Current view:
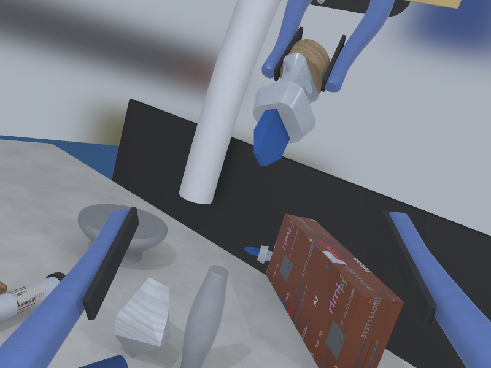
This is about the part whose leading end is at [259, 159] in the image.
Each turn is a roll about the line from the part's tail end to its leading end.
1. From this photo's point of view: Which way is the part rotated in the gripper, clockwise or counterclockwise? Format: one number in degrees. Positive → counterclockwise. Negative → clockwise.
27

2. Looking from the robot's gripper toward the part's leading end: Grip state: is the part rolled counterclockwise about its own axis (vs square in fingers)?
no

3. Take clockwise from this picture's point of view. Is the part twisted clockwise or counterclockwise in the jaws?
counterclockwise
